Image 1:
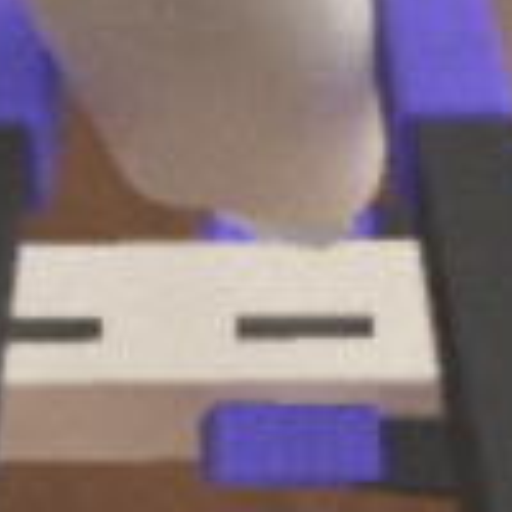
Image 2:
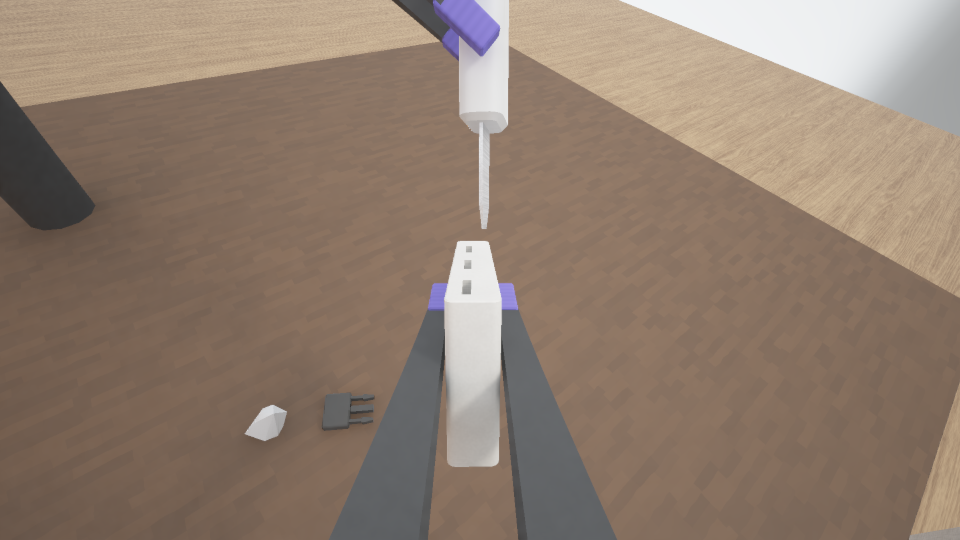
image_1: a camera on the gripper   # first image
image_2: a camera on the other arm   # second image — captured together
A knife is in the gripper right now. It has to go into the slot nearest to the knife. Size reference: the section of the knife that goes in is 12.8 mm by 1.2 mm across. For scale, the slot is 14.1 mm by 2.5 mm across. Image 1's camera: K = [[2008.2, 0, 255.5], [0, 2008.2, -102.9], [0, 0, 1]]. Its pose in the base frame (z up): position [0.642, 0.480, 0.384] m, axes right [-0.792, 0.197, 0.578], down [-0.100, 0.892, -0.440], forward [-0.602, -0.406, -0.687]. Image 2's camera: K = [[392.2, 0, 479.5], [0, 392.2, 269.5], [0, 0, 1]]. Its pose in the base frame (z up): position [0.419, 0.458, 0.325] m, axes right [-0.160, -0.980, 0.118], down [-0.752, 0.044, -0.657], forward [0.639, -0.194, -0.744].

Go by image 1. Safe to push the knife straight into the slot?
Not yet. Swing the knife's back end 7° right, pivoting on its tip. Roll it 12° counterclockwise, as seen from its back end. Move the knife 1 mm right and 6 mm down in the image. Then push it straight in.
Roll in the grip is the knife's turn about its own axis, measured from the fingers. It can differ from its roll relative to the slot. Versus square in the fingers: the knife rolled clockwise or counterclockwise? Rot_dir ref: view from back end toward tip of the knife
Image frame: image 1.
Clockwise
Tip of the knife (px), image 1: x=293, y=243
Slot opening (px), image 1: x=304, y=326
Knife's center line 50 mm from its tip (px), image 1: x=231, y=75
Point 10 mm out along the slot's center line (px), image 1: x=308, y=304
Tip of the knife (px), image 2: x=484, y=228
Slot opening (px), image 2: x=467, y=264
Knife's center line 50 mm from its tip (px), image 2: x=484, y=76
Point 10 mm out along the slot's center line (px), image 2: x=467, y=235
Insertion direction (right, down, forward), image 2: [0.00, 0.97, 0.24]
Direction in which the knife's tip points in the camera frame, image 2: [0.00, 0.99, 0.11]
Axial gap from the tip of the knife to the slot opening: 12 mm
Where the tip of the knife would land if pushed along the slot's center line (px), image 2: x=484, y=263
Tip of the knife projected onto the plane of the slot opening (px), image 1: x=289, y=273
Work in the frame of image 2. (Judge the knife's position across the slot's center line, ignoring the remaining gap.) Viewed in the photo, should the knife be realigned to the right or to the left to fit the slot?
Left
